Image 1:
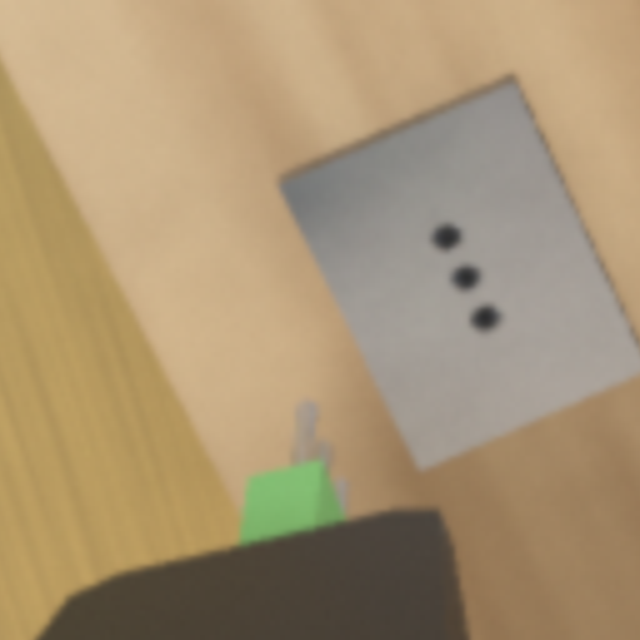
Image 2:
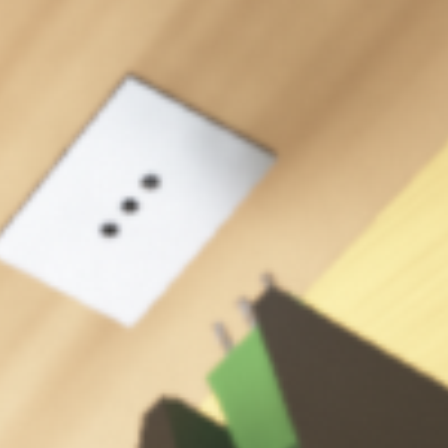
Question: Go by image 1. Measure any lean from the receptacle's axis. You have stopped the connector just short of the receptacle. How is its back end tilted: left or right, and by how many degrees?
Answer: Left, 6°
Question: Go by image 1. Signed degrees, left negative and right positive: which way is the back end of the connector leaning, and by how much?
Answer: -6°
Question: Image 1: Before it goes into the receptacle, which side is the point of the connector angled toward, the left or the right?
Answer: It's angled toward the right.
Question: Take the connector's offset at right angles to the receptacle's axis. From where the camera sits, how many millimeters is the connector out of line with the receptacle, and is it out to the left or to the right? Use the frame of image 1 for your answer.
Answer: 7.7 mm, to the left
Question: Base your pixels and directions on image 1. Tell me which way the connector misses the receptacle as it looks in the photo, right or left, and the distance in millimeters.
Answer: Left, 7.7 millimeters
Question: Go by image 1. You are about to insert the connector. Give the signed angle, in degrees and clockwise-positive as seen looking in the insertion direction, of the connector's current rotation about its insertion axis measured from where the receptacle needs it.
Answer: +7°
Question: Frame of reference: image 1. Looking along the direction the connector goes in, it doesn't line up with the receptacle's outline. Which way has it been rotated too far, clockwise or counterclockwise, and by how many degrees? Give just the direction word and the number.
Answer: clockwise 7
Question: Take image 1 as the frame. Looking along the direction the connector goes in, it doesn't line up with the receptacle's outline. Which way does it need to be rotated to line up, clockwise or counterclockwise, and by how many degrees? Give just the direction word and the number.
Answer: counterclockwise 7
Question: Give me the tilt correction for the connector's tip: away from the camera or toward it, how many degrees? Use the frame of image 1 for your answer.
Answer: Away from the camera, 10°
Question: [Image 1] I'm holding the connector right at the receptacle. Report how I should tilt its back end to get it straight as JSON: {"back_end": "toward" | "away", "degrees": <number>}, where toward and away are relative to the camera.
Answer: {"back_end": "toward", "degrees": 10}
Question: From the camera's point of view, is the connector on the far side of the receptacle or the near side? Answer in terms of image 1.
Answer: The far side
